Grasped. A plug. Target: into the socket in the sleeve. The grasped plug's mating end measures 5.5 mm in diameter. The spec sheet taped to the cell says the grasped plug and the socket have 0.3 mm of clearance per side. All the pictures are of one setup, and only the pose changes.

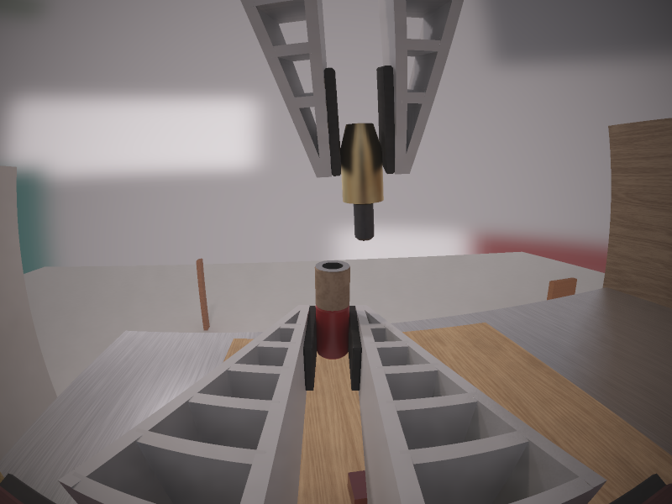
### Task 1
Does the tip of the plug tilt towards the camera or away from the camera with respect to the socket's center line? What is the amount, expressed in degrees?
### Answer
2° away

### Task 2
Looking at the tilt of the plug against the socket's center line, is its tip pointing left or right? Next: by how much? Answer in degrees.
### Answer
3° right

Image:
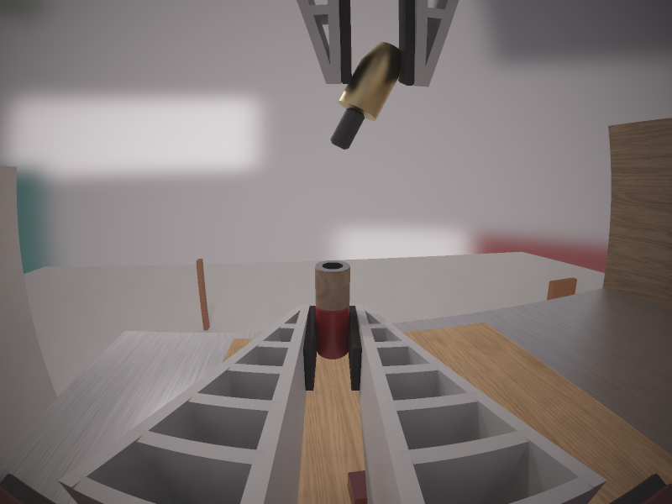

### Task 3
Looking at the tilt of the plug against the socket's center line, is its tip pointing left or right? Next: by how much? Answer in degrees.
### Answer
27° left

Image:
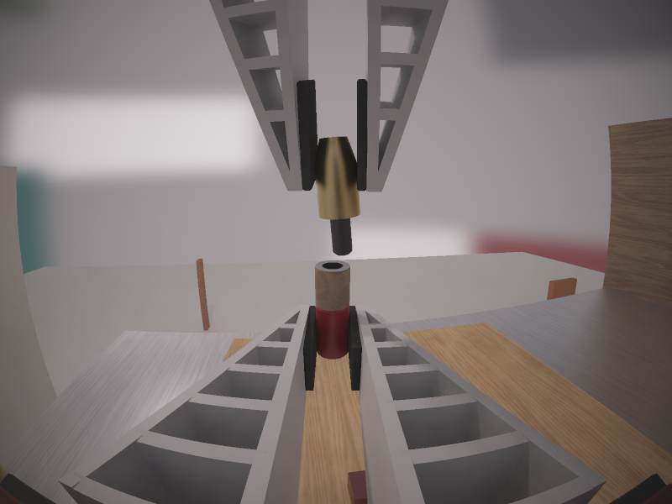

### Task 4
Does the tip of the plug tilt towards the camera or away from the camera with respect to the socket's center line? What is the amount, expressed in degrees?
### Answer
2° away

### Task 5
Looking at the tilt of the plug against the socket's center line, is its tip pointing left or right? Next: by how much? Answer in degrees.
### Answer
5° right

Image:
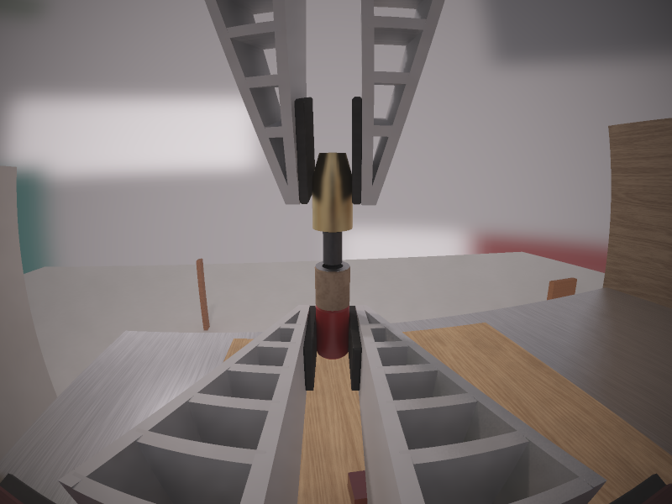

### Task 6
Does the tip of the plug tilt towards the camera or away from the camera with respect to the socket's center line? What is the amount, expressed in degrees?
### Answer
0°

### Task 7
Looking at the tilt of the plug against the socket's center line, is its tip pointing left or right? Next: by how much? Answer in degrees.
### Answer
0°

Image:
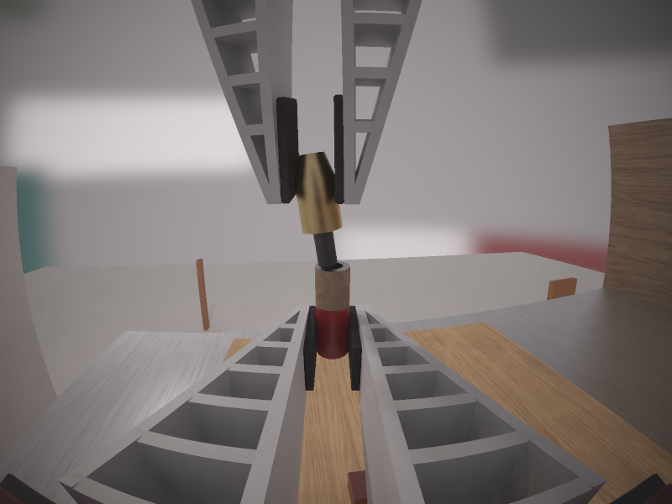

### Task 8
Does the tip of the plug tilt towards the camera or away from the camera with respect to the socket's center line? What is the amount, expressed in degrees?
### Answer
0°

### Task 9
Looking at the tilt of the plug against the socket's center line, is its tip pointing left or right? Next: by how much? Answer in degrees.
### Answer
8° right

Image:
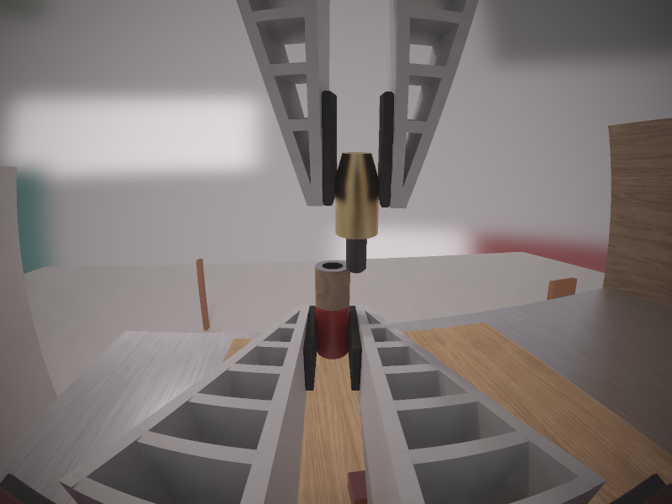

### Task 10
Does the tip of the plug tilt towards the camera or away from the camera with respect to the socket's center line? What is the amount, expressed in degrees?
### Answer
5° away

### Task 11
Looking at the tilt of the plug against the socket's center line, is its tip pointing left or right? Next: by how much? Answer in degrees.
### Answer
1° right

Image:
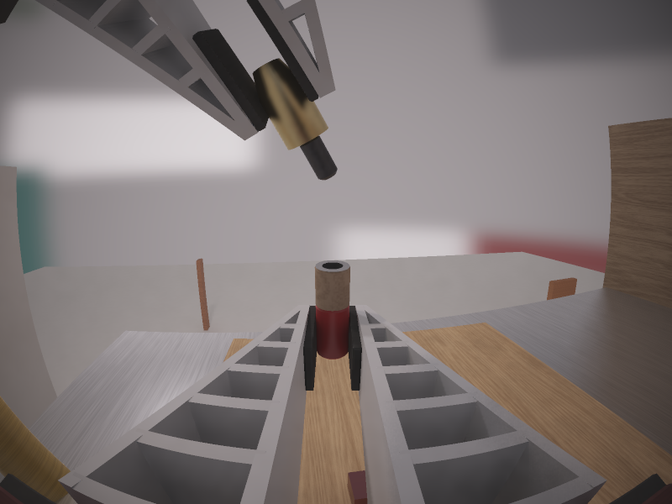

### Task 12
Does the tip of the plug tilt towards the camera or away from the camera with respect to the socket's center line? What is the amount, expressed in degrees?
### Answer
14° away

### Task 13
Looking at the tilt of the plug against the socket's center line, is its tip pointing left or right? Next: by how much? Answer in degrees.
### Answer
28° right

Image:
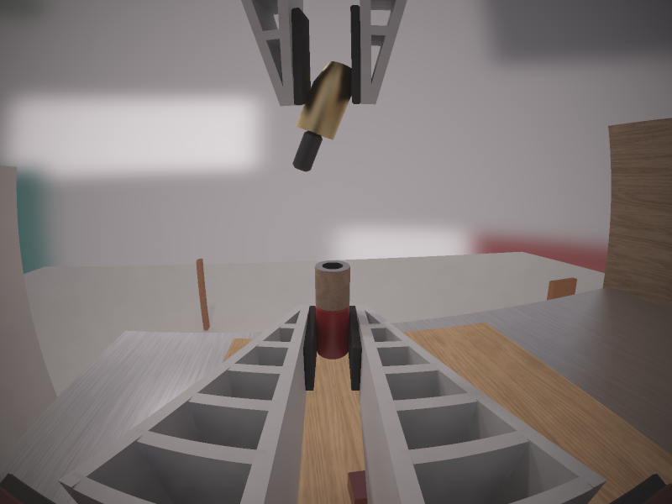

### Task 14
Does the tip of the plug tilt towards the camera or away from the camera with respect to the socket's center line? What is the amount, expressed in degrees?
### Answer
4° away

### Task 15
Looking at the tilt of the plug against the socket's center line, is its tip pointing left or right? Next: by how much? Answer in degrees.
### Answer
21° left
